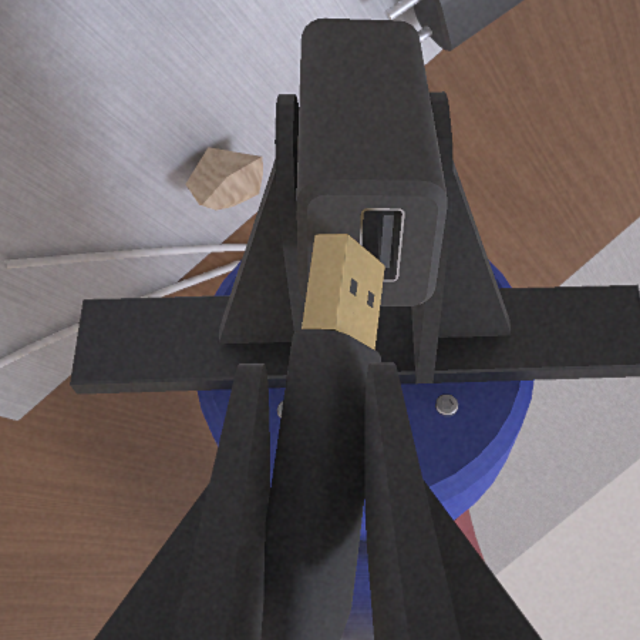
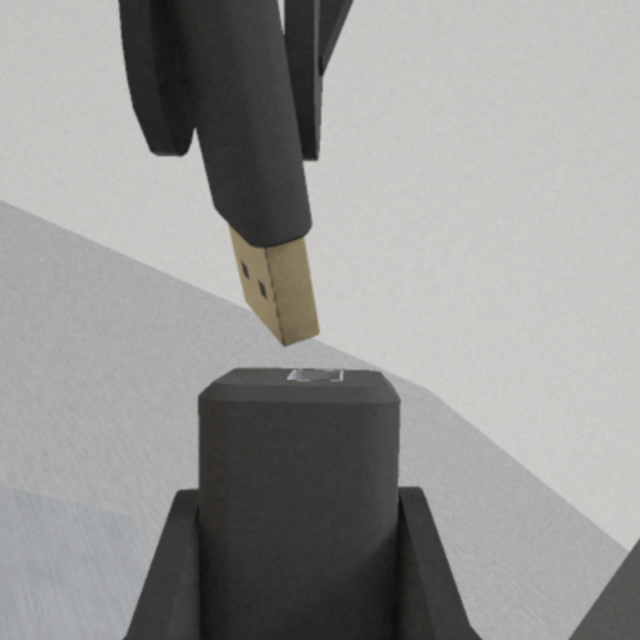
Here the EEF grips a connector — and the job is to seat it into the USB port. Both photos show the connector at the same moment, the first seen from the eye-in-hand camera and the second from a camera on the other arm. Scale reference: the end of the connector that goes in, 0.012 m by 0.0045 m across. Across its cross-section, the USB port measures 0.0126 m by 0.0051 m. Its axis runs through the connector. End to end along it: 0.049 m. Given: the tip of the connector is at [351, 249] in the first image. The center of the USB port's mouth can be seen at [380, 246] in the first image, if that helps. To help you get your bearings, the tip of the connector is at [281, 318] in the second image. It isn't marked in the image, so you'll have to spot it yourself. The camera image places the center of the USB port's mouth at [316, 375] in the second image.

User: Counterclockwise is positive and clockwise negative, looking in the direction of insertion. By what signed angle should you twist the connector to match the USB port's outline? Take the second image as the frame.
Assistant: -25°
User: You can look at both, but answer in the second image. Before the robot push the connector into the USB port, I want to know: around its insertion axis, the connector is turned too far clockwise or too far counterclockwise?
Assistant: Too far counterclockwise
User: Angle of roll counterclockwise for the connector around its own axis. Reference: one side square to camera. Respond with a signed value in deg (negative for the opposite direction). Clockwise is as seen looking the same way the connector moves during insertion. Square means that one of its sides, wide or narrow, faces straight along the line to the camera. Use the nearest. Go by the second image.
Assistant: 17
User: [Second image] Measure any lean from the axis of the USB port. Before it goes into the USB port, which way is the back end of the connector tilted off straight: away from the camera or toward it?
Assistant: The back end is tilted 30° toward the camera.
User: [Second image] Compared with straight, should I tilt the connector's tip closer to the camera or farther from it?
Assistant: Closer to the camera.
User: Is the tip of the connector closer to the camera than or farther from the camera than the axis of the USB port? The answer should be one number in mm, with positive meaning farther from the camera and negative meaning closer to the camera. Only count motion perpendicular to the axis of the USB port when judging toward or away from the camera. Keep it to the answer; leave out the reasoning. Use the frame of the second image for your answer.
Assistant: 4.9
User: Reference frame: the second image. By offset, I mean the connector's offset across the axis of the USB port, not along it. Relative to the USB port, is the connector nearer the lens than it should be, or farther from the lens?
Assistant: Farther
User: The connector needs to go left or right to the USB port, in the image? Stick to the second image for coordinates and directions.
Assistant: Right
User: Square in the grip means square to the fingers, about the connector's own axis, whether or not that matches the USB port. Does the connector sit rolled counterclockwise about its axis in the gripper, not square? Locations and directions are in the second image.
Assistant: yes
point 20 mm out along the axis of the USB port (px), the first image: [389, 359]
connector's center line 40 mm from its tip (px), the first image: [307, 582]
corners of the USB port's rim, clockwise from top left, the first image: [363, 209], [402, 210], [395, 279], [359, 279]
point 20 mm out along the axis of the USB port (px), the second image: [319, 185]
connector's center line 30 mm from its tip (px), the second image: [226, 34]
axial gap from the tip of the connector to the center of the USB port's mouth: 6.0 mm
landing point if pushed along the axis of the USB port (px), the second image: [281, 370]
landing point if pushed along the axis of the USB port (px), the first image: [350, 219]
